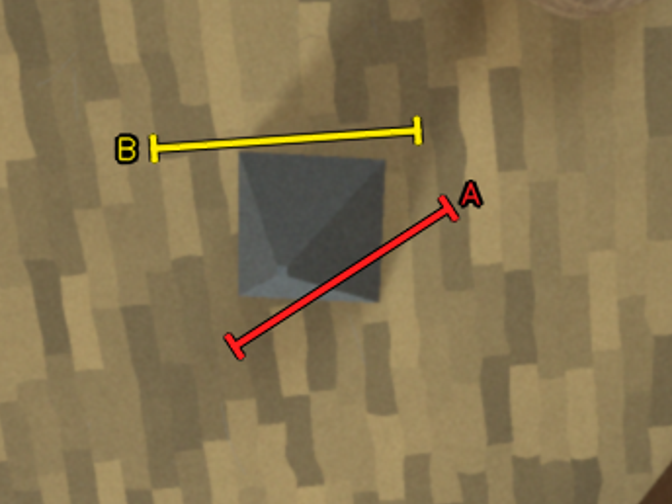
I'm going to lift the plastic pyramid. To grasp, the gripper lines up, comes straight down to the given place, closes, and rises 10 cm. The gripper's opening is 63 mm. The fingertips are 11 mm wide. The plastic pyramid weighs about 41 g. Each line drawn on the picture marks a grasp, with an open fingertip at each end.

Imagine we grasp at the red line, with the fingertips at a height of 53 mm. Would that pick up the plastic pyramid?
No
